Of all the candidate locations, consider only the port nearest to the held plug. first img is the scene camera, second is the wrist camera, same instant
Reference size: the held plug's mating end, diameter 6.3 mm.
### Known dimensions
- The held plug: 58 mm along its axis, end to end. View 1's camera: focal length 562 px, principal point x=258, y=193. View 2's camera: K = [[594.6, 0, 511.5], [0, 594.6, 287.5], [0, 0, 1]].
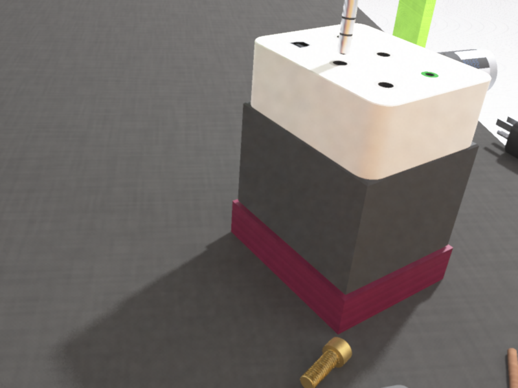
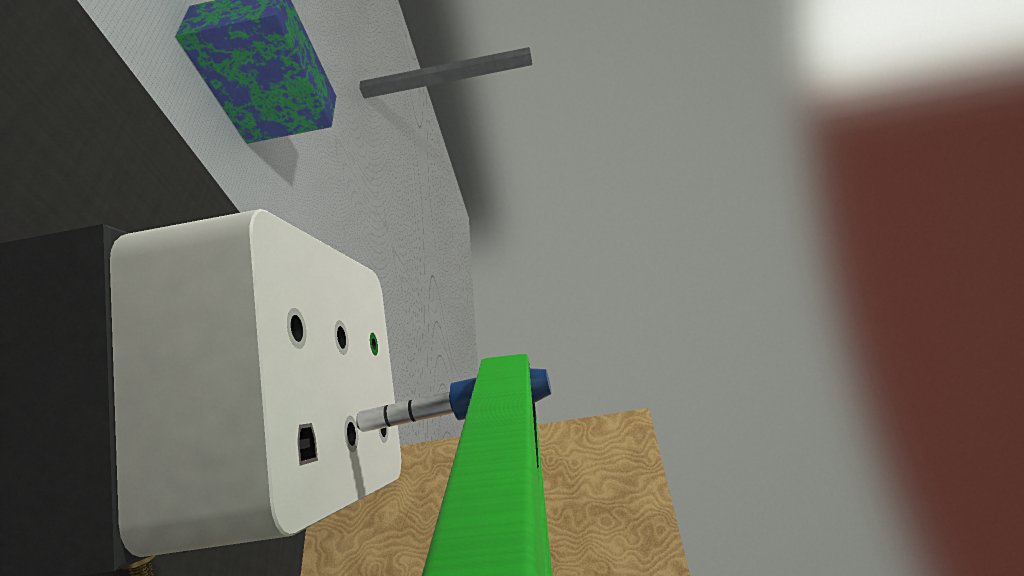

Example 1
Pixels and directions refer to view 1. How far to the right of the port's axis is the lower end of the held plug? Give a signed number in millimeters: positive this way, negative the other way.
+0.6
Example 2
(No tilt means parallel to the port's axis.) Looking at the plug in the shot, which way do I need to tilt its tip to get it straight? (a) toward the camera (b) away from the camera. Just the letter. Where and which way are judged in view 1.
b
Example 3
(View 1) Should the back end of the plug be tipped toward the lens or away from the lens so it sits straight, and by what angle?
Toward the lens, 4°
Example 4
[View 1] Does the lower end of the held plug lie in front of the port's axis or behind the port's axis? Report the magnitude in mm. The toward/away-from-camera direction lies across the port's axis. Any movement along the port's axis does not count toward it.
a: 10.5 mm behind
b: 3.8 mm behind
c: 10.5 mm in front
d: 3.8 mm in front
b
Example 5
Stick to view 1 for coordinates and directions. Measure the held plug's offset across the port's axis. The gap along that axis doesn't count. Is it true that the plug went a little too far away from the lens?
Yes
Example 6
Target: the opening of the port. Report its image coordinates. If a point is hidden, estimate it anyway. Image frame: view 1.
x=340, y=63
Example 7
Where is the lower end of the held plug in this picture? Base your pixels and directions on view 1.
x=342, y=53
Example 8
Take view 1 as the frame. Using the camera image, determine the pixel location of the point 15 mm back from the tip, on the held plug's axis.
x=348, y=21
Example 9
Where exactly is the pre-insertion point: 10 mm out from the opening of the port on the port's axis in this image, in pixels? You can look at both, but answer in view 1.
x=343, y=42
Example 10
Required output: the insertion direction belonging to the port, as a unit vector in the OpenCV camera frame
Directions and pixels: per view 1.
[-0.07, 0.84, 0.54]
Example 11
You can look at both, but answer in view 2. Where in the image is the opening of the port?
x=351, y=433
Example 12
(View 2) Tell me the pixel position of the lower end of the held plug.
x=359, y=422
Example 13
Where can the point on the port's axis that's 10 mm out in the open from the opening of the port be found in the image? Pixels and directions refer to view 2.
x=383, y=428
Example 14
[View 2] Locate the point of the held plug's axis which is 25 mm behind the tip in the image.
x=439, y=405
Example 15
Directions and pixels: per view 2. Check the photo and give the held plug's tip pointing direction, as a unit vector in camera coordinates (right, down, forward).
[-0.97, 0.23, 0.11]
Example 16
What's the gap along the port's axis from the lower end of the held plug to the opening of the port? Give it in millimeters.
3.5 mm
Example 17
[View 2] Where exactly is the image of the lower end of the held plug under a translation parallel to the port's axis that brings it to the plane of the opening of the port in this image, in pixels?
x=347, y=423
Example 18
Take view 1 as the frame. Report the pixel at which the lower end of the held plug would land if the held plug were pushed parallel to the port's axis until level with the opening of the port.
x=341, y=60
